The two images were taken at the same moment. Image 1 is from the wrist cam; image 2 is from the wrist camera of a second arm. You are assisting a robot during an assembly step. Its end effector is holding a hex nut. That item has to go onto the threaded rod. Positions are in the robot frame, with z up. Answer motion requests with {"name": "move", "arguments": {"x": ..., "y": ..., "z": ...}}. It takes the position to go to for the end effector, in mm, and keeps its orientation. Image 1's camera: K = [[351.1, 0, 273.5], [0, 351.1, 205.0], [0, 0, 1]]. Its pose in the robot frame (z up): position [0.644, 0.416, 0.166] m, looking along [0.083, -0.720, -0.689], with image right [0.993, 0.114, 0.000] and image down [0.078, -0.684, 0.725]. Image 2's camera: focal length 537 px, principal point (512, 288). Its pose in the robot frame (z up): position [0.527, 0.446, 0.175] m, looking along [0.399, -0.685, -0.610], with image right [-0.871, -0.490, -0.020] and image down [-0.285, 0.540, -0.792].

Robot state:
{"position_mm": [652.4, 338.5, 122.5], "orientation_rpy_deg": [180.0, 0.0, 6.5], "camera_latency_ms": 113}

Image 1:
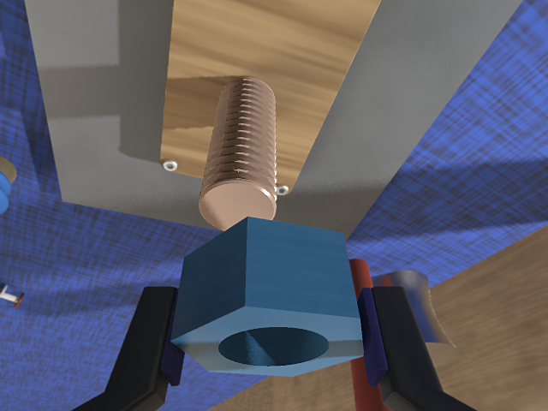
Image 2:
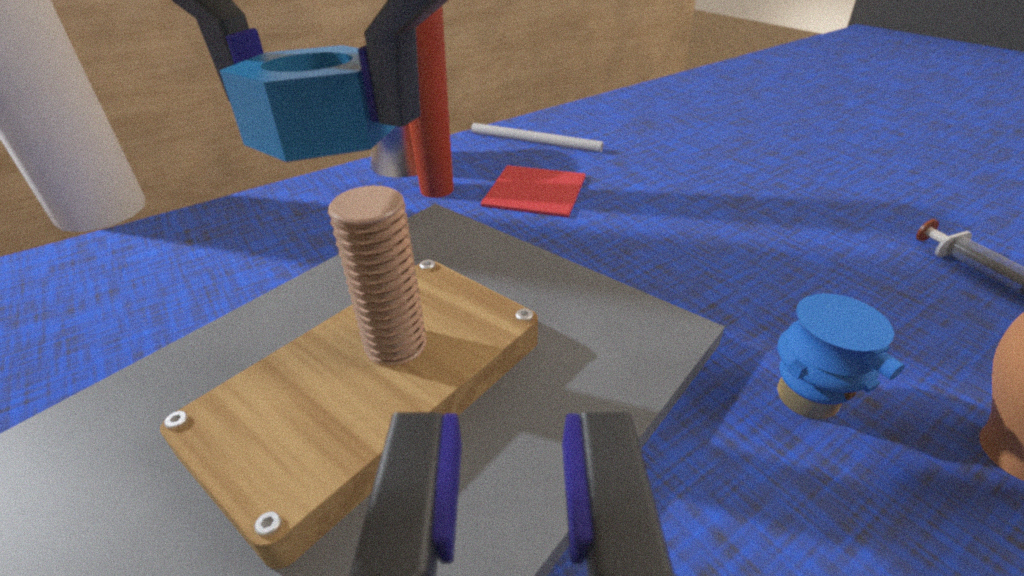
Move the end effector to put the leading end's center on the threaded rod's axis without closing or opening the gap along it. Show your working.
Now at [652.4, 338.5, 122.5]
Move by [-10.2, -1.1, 0.0]
x: 652.4 - 10.2 = 642.2
y: 338.5 - 1.1 = 337.4
z: 122.5 + 0.0 = 122.5
=> {"name": "move", "arguments": {"x": 642.2, "y": 337.4, "z": 122.5}}
